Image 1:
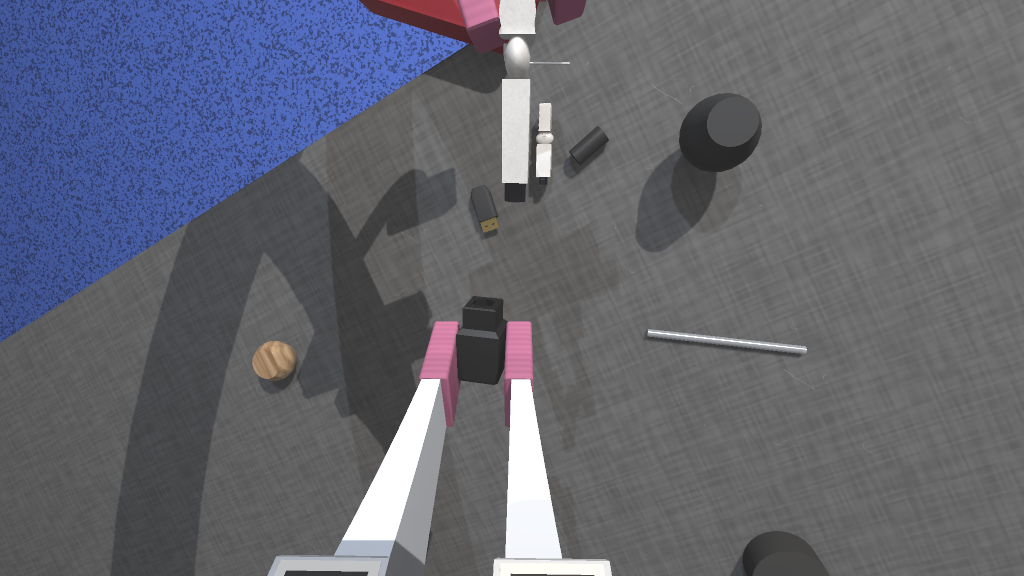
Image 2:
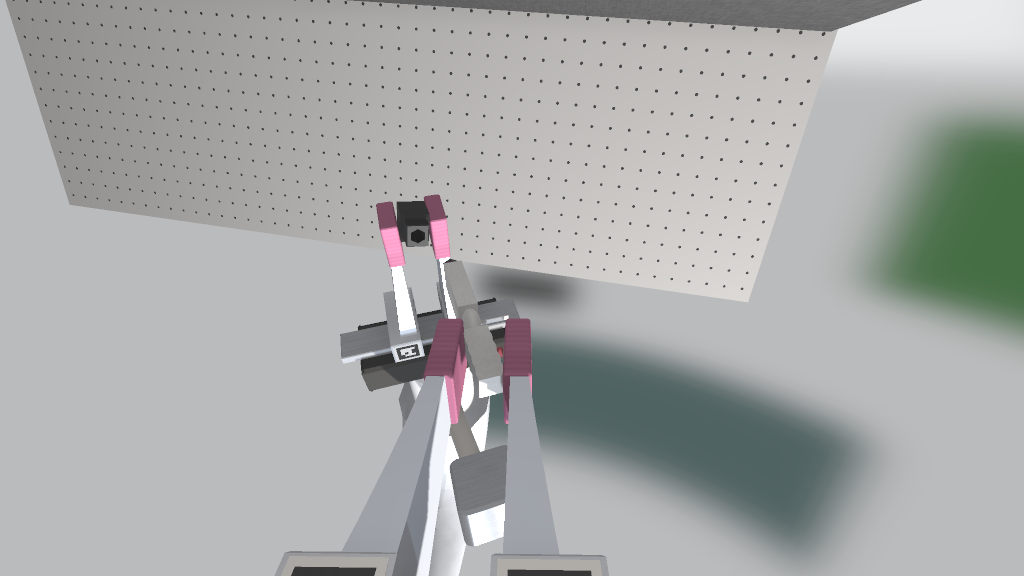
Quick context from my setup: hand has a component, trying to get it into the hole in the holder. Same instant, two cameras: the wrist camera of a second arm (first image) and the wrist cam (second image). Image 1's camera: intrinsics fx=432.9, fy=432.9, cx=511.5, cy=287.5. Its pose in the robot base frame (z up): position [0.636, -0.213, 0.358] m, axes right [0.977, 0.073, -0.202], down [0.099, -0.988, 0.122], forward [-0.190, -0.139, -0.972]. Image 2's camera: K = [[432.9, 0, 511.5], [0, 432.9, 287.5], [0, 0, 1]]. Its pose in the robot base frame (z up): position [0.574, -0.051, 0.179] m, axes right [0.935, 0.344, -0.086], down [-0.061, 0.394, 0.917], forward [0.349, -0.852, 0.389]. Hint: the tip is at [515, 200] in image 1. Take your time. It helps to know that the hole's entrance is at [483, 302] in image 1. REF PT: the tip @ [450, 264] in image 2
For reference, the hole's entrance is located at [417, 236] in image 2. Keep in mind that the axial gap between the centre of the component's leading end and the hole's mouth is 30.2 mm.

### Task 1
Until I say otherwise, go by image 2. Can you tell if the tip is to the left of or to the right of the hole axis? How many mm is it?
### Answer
Right, 8.3 mm
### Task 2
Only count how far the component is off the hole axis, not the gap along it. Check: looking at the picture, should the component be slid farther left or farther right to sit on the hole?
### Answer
Farther left
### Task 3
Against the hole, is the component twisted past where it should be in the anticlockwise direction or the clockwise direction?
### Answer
anticlockwise
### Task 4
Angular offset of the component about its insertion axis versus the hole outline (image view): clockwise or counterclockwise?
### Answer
counterclockwise
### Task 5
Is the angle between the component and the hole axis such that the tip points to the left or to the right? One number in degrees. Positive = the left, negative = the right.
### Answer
-2
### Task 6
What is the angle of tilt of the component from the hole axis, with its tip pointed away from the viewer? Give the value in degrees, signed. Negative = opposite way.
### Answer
-5
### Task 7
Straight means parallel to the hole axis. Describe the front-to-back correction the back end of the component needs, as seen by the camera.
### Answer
Leaning toward the camera
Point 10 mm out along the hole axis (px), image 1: [484, 270]
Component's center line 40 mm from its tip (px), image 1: [517, 35]
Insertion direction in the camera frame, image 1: [-0.04, 0.95, 0.31]
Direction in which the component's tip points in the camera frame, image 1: [-0.01, 0.92, 0.39]
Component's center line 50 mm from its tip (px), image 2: [483, 360]
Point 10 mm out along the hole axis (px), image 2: [421, 247]
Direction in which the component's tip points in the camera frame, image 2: [-0.30, -0.62, 0.72]
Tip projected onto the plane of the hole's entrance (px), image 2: [435, 230]
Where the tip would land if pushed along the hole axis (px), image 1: [511, 302]
